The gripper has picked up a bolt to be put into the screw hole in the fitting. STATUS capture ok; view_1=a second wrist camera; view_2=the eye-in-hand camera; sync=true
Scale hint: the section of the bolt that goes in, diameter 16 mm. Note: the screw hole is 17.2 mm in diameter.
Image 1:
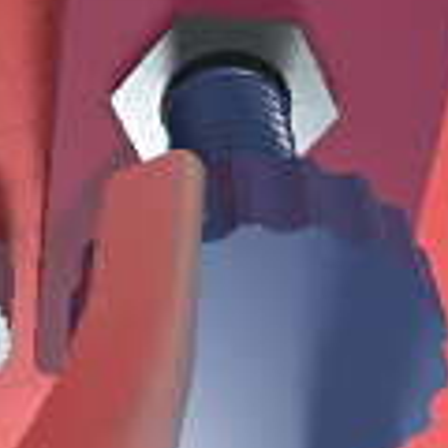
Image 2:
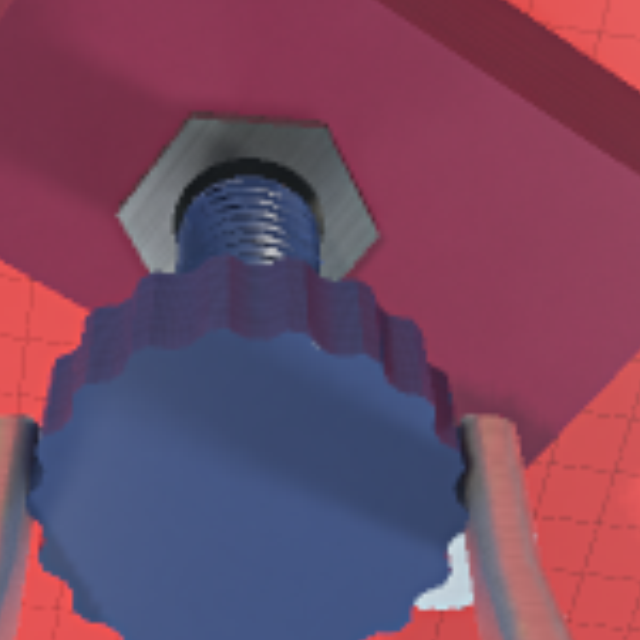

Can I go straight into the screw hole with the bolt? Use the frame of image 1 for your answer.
Yes. It's lined up and straight, so push it straight in.
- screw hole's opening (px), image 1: (225, 107)
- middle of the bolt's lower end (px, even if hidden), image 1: (226, 116)
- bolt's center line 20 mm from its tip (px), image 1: (239, 212)
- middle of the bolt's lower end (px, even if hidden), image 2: (248, 234)
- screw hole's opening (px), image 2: (248, 224)
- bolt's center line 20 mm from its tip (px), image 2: (248, 336)
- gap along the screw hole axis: 2.0 mm
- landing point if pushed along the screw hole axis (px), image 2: (248, 225)
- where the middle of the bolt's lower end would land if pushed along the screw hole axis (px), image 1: (225, 108)
